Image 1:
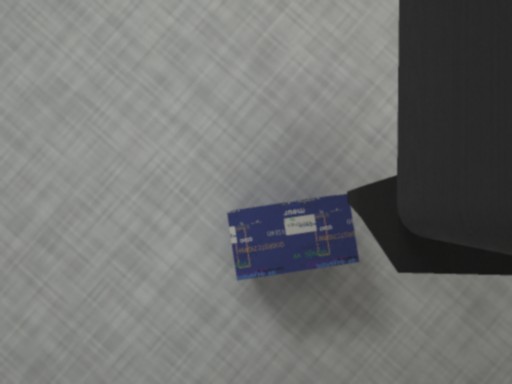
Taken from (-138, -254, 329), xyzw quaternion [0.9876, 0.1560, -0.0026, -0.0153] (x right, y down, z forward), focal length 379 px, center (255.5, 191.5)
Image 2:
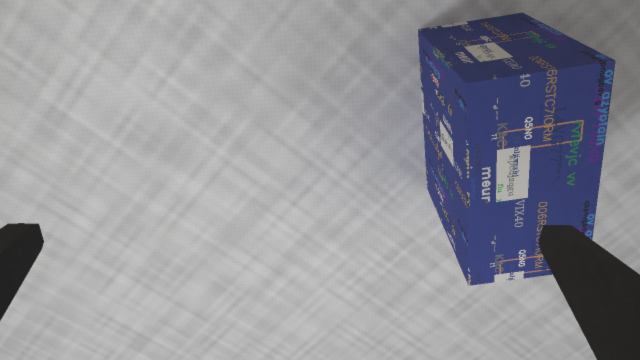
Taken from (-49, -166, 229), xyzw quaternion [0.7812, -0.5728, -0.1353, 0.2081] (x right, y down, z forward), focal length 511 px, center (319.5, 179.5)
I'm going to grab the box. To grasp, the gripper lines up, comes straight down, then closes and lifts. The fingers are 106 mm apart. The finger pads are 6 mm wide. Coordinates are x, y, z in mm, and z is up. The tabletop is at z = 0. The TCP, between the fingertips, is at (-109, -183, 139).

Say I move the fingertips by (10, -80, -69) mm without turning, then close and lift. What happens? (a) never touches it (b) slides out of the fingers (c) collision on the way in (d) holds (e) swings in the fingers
d

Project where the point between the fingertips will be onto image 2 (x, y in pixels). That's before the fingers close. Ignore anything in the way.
(525, 152)
